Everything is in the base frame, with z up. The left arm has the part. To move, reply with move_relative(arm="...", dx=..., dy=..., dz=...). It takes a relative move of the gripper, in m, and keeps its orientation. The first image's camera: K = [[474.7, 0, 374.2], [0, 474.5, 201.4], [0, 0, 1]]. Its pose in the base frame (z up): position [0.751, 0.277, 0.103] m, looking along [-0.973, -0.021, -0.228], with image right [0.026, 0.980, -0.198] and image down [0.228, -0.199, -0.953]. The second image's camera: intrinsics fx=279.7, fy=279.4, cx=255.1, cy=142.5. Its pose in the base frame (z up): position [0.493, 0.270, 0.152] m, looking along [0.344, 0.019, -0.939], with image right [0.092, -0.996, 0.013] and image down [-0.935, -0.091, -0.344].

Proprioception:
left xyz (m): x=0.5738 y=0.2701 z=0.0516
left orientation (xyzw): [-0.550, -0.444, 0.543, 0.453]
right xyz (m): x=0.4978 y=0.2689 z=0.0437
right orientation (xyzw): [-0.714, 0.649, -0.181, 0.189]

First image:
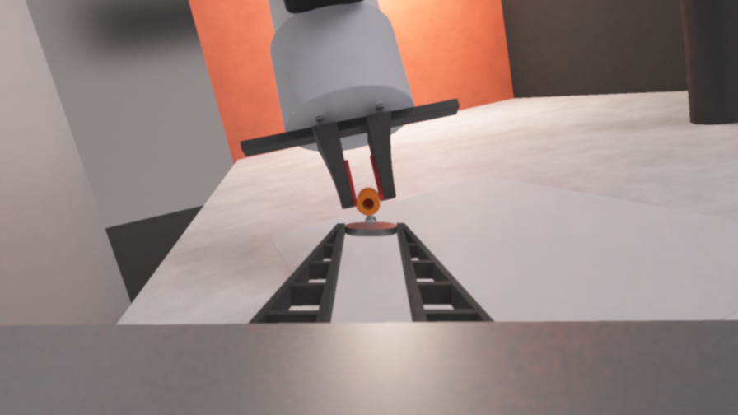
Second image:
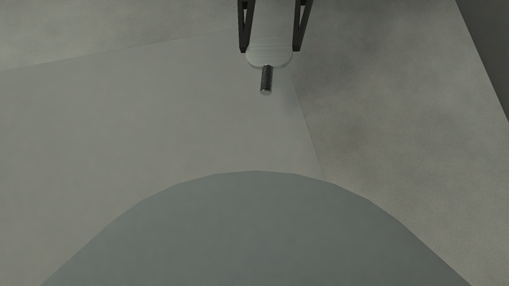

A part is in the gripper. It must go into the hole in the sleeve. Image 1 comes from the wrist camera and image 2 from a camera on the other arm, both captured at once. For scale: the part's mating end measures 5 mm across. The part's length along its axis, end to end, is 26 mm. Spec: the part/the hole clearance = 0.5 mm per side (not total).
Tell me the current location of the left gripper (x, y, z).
x=0.5738 y=0.2701 z=0.0516
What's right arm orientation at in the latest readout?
[-0.714, 0.649, -0.181, 0.189]
